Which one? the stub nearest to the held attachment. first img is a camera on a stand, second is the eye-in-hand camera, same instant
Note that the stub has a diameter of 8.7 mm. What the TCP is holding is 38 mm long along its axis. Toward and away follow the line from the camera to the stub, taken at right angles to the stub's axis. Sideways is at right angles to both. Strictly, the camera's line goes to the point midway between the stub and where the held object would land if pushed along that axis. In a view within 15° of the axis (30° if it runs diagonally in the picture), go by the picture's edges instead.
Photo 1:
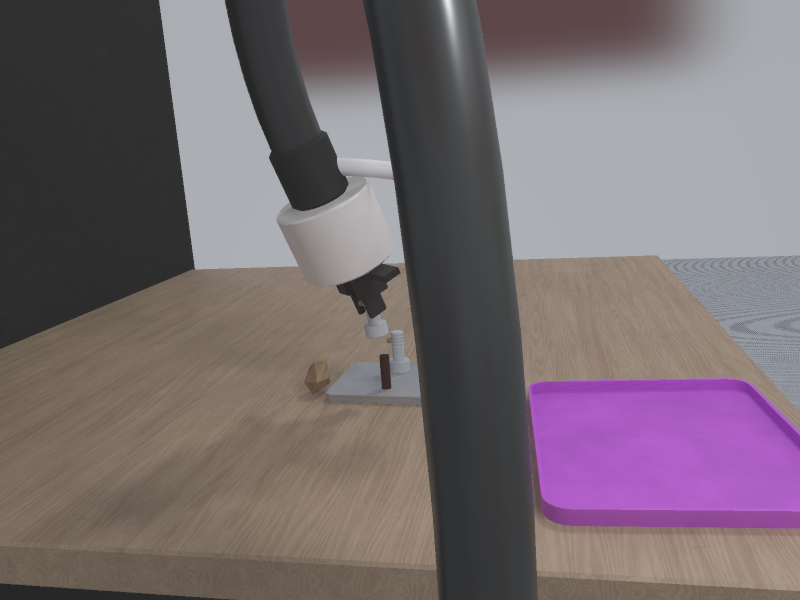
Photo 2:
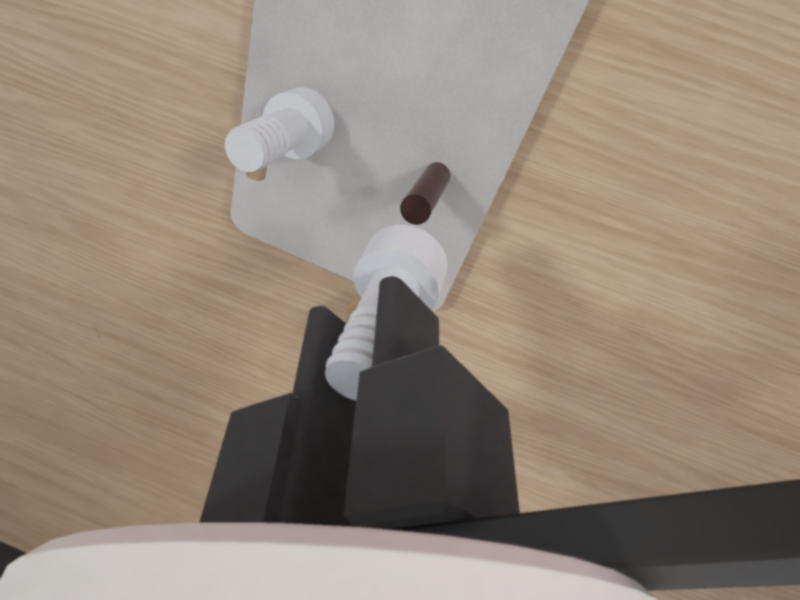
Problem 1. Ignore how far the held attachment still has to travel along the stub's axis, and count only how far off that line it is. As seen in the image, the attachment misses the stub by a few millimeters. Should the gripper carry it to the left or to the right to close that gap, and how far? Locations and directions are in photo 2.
To the left, 4.6 mm
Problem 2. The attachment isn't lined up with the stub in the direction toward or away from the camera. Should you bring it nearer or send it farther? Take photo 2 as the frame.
Nearer
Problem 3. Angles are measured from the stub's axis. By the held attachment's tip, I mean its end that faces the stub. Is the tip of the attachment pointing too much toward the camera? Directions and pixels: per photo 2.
Yes
